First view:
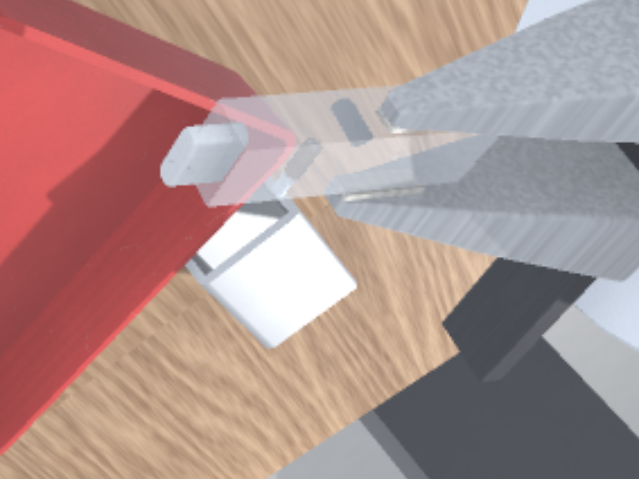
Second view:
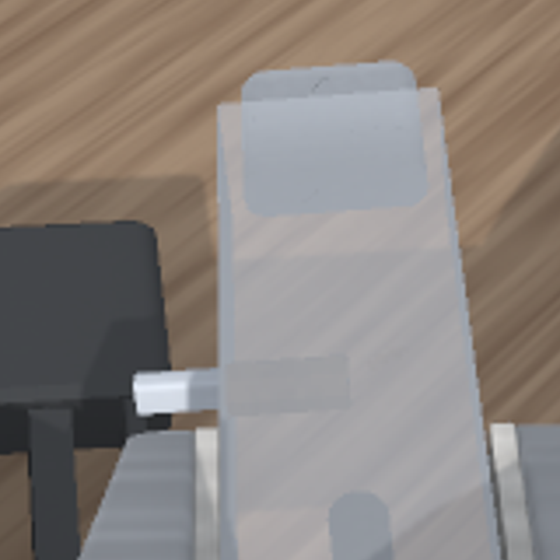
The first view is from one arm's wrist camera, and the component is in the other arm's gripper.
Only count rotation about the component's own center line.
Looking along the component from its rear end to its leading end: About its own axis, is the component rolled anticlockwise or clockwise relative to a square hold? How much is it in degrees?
5° anticlockwise
